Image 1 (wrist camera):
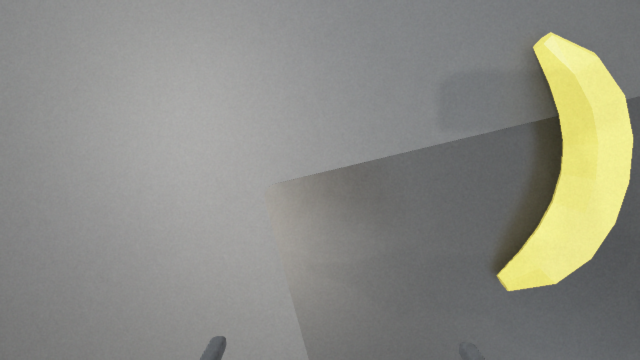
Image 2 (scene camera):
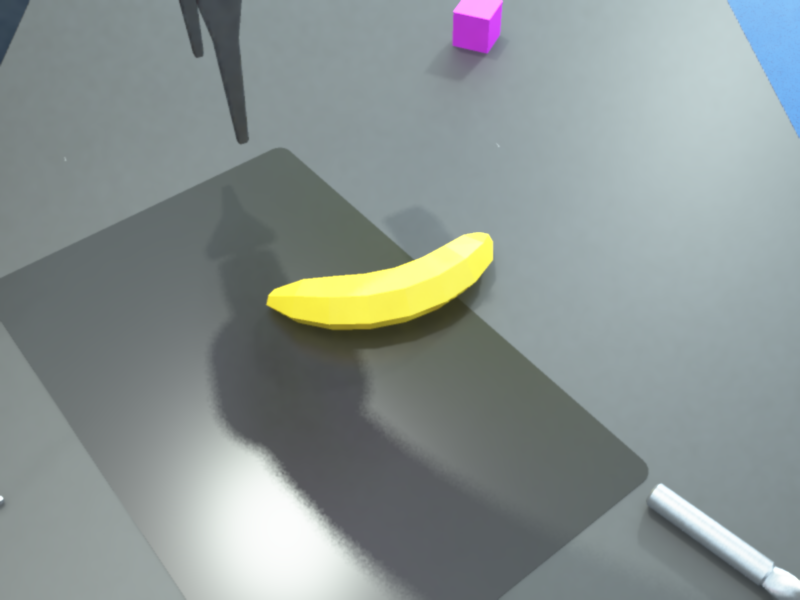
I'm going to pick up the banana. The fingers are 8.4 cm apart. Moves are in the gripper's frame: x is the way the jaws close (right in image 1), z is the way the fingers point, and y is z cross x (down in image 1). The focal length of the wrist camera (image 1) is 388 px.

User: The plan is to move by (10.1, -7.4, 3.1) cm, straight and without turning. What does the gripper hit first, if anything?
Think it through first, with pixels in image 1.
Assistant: Path of the gripper's tip: (342, 345) to (596, 140)
Height above the table: 7.6 cm to 4.6 cm
Nothing is in the way.
Answer: Nothing

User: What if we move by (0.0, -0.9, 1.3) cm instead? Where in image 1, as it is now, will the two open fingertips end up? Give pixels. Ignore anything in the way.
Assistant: (234, 300) and (449, 305)
